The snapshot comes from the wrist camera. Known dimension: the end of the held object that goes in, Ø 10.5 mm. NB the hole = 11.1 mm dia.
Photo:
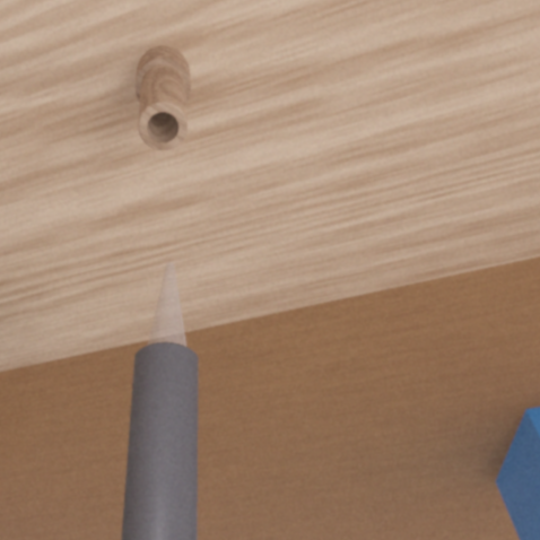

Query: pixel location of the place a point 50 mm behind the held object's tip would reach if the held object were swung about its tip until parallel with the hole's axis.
(171, 421)

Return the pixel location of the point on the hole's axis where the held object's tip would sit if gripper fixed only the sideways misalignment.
(162, 254)

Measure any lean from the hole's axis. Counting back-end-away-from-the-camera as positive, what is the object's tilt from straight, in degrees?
11 degrees

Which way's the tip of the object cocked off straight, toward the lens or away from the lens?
Toward

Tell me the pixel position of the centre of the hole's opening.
(162, 127)

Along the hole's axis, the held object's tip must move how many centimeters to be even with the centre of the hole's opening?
6.64 cm

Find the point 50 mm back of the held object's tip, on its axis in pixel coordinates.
(163, 438)

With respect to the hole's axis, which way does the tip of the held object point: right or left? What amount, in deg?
Right, 2°

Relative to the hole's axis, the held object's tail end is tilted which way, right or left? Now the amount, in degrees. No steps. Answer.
Left, 2°

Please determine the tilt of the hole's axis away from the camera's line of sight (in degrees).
28°

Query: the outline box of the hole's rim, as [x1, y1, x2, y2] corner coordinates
[147, 111, 178, 143]

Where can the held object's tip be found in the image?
(170, 264)

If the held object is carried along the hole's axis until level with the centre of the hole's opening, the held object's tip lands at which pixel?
(168, 137)

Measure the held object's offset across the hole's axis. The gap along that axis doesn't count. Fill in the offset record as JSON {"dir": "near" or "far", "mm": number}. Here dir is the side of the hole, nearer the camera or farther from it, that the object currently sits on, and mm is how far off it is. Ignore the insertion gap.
{"dir": "far", "mm": 3.4}

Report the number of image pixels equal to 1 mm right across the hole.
2.9

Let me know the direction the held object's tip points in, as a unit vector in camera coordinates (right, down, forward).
[0.03, -0.89, 0.46]
